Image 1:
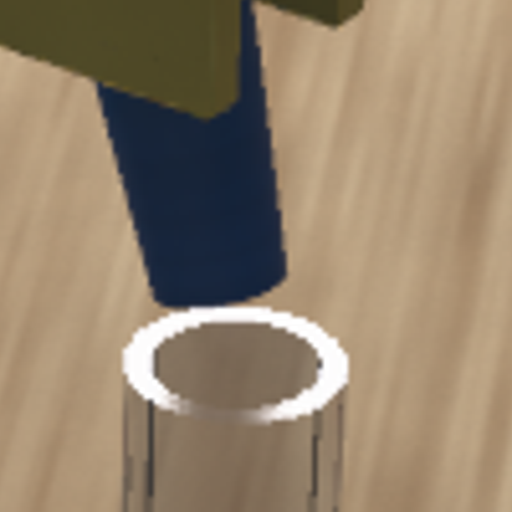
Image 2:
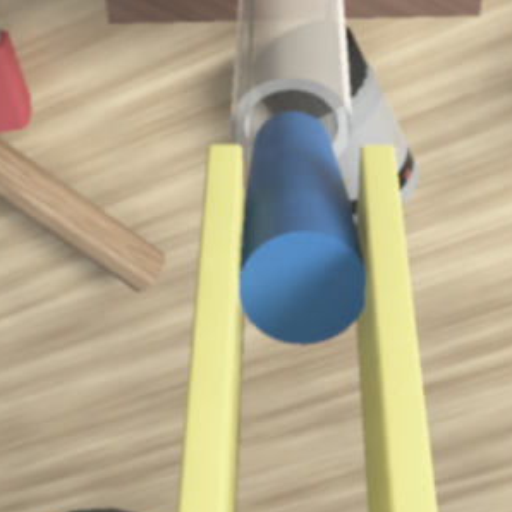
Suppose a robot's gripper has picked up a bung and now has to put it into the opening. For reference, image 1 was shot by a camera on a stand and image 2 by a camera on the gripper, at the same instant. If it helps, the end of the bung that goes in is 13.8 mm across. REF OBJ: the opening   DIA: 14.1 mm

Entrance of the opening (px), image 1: (235, 364)
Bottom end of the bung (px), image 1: (220, 282)
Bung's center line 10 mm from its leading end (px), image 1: (197, 170)
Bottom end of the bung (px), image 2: (291, 147)
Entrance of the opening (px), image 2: (291, 127)
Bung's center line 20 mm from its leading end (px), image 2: (296, 207)
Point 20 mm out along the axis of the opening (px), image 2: (292, 216)
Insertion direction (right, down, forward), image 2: [0.00, -0.62, 0.78]
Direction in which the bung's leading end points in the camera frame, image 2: [-0.03, -0.39, 0.92]
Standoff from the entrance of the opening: 0.007 m
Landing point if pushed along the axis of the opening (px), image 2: (291, 117)
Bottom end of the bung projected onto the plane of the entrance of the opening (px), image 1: (217, 357)
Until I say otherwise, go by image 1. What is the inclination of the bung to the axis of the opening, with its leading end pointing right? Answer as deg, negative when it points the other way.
12.3
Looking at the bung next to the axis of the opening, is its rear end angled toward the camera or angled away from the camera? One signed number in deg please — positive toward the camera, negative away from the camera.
-10.0
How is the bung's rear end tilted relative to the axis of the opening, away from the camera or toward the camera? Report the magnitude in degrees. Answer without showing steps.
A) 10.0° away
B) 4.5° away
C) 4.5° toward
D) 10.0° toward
A
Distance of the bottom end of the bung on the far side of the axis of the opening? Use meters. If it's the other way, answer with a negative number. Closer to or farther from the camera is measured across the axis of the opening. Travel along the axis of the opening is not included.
0.001
